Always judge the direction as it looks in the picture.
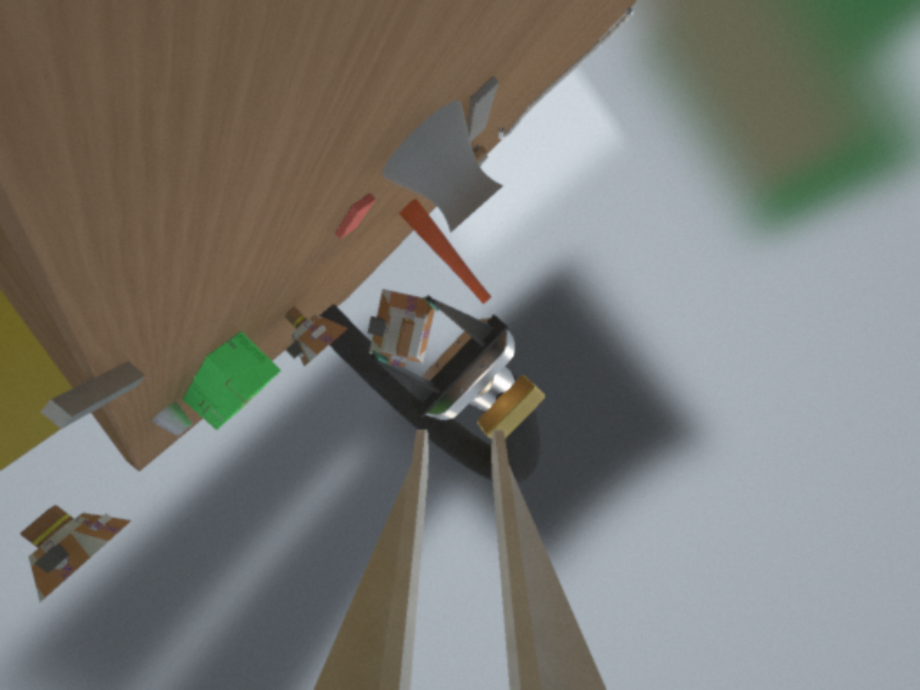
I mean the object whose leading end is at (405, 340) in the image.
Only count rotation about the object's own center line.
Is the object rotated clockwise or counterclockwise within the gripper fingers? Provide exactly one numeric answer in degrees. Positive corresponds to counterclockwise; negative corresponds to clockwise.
31
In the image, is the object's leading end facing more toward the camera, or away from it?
toward
